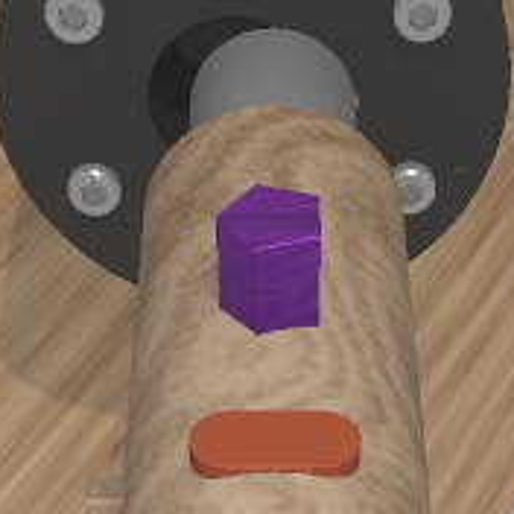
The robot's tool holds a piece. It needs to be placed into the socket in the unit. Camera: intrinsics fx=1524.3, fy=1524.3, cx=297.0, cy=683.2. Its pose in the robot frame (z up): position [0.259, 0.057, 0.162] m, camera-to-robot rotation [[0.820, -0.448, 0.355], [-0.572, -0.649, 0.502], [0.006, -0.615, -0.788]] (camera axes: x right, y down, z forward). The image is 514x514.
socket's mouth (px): (236, 100)
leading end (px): (272, 102)
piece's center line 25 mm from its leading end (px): (273, 243)
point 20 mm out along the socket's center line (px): (234, 209)
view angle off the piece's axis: 31.3°
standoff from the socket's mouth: 2 mm
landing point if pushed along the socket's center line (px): (272, 94)

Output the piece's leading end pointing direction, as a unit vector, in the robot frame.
[0.56, 0.83, 0.00]

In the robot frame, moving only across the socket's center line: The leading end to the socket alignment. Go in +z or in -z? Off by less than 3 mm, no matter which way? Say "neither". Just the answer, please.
neither

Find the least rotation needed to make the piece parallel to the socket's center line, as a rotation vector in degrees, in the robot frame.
[0, 0, 0]

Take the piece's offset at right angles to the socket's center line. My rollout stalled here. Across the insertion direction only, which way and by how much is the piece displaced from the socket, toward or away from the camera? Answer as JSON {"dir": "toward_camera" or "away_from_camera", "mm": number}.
{"dir": "toward_camera", "mm": 1}

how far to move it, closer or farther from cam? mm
farther, 1 mm

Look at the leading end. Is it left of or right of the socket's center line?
right

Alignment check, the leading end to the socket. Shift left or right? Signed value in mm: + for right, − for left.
-4

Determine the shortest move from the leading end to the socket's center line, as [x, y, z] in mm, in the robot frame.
[-3.3, 2.2, -0.7]
